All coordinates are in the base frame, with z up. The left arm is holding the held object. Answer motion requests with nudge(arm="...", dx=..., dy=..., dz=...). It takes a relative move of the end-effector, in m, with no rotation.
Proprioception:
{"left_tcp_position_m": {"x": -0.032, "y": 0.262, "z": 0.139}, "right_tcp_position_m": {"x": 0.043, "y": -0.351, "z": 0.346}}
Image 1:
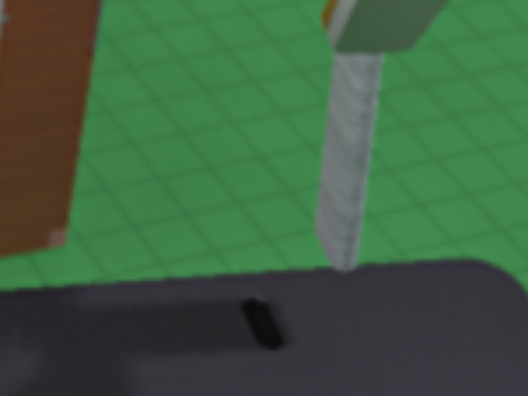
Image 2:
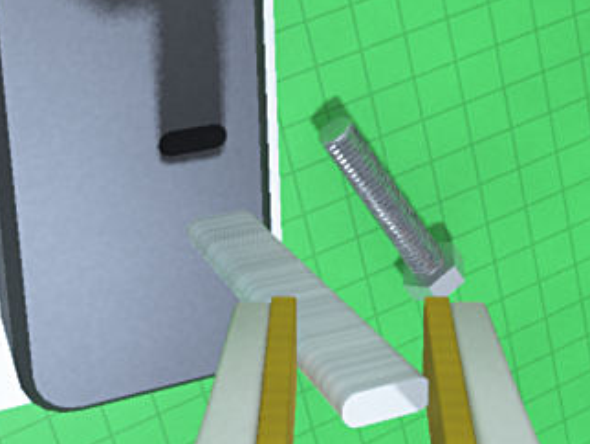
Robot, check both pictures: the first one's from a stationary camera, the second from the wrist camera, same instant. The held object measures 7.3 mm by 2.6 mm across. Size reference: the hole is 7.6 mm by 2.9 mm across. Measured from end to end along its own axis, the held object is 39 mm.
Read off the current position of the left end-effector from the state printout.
{"x": -0.032, "y": 0.262, "z": 0.139}
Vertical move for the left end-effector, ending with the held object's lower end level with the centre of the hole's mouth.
nudge(arm="left", dx=0.000, dy=0.000, dz=-0.010)
